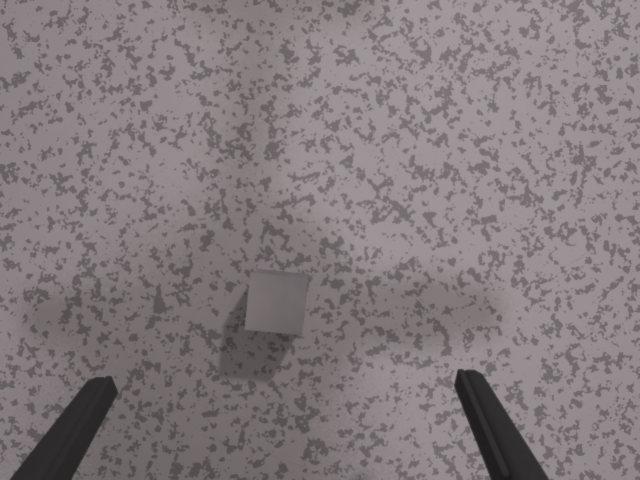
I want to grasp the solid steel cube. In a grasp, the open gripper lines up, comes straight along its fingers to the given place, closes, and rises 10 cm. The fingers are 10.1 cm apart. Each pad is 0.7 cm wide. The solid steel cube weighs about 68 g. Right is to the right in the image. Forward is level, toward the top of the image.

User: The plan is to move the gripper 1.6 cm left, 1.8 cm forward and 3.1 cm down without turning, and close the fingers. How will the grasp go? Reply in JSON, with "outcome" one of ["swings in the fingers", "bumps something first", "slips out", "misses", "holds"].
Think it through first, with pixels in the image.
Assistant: Open fingertips: (116, 305) and (382, 300)
Their height above the table: 1.2 cm
Way in: clear.
The fingers overlap it by 1.2 cm from their tips.
Width at the pads: 2.1 cm
Once gripped, the pads press on it head-on.
Weight: about 68 g
Center of mass: (278, 299)
The pads can hold that.
Answer: {"outcome": "holds"}

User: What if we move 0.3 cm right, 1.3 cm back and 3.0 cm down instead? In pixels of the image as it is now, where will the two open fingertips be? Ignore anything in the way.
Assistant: (166, 389) and (434, 384)

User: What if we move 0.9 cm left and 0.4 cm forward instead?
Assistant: (86, 371) and (425, 364)
